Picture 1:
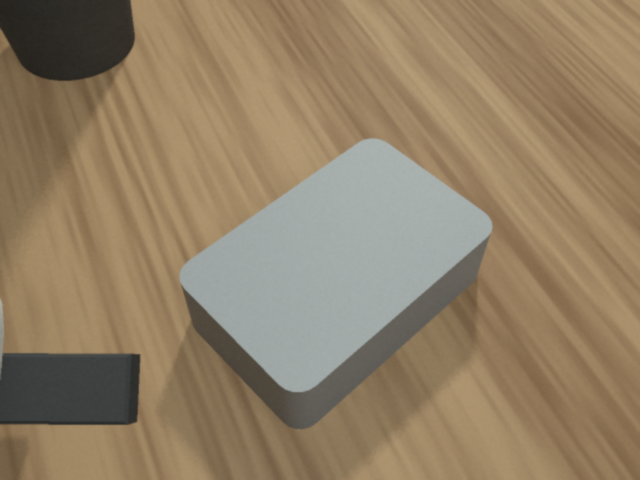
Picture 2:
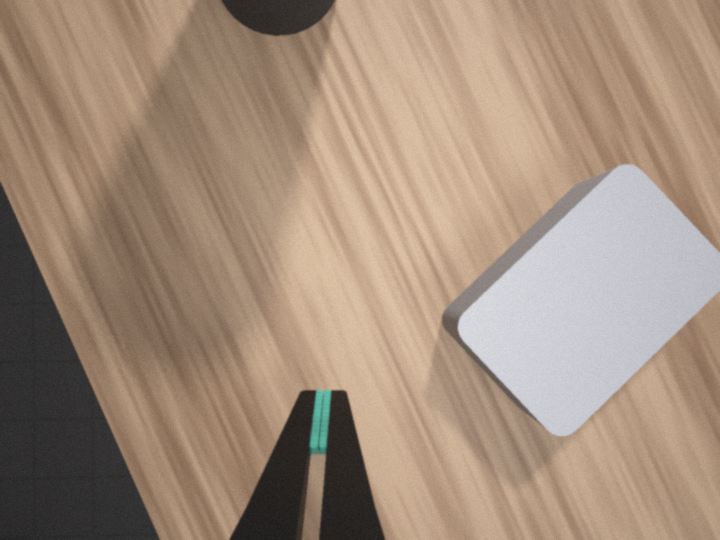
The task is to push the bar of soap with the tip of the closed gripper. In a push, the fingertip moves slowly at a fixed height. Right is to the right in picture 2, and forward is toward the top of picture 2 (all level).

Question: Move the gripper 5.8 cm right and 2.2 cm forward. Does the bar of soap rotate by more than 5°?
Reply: No

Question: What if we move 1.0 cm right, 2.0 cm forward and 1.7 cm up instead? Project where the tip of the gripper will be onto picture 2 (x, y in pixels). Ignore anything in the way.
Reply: [354, 342]

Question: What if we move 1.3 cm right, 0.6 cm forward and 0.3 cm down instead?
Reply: [361, 375]
